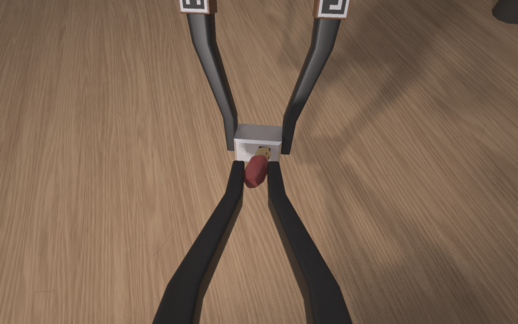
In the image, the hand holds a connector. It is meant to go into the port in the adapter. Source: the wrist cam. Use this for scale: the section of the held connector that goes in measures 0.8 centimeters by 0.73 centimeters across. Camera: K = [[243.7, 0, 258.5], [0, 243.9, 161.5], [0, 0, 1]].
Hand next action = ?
Swing the connector's rear end 11° right, pivoting on its tip. Roll it 26° clockwise, as seen from its rear end. Move the connector 4.7 mm away from the camera. Then guide it straight in.
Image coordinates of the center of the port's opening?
(264, 151)
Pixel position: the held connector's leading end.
(264, 151)
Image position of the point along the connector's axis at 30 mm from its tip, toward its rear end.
(252, 180)
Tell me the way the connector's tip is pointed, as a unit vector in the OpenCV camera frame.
[0.27, -0.59, 0.76]
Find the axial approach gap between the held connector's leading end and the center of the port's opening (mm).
6.7 mm
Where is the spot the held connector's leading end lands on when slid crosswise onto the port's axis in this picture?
(263, 157)
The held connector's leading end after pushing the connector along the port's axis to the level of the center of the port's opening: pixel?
(265, 146)
